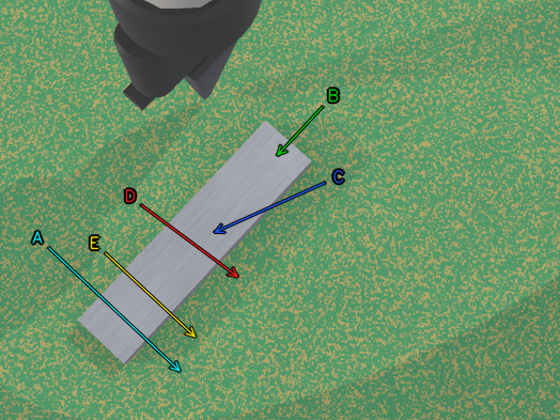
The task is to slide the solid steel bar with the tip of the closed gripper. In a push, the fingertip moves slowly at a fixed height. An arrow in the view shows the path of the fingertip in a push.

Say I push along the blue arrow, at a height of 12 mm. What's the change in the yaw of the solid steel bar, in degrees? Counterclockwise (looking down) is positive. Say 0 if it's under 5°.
10
